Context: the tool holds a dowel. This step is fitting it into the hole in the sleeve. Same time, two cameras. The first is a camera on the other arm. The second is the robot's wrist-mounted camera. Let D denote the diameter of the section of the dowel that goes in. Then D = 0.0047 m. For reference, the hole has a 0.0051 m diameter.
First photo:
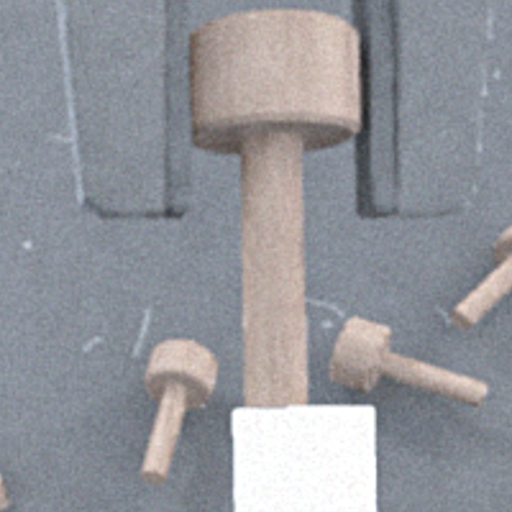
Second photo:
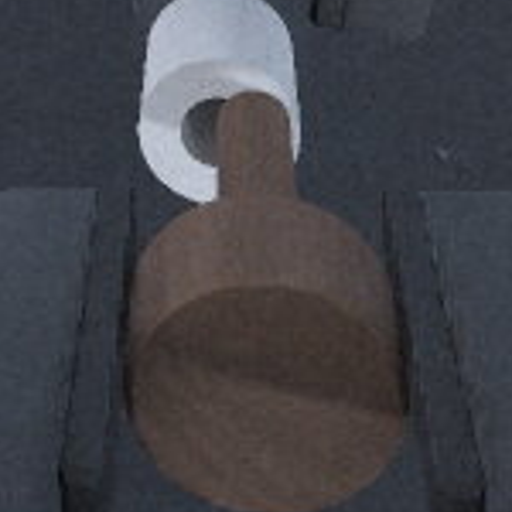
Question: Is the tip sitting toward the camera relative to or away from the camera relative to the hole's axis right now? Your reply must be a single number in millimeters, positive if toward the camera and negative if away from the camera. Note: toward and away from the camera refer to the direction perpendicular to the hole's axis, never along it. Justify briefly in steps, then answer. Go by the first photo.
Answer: The first photo: tip at (276, 408), hole at (302, 409)
The second photo: tip at (253, 122), hole at (218, 132)
Let g be the gap along the axis, d the offset away from the first photo's camera, and s the offset to the right in the first photo
s ≈ -2.0 mm
In the first photo it looks 0.1 mm out along the axis: 1.0 g + 0.01 d = 0.1
In the second photo it looks -0.7 mm out along the axis: 0.46 g + 0.87 d - 0.18 s = -0.7
Solving: g = 0.1 mm, d = -1.3 mm
=> 1.3
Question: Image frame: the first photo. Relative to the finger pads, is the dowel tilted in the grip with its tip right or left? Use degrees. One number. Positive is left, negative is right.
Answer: 0
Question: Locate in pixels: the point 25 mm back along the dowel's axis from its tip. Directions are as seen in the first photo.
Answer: (269, 88)
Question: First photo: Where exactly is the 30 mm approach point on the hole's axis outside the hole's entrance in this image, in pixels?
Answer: (294, 30)
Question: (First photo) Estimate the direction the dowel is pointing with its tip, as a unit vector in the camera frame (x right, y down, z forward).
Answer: [0.02, 1.00, -0.04]
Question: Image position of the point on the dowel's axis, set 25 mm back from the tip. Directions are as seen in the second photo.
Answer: (262, 350)
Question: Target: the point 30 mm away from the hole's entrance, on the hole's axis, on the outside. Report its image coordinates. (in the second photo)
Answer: (216, 425)
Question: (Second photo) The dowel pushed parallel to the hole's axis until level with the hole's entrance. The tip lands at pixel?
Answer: (253, 121)
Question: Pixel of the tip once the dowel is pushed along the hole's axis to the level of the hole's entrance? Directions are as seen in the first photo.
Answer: (276, 410)
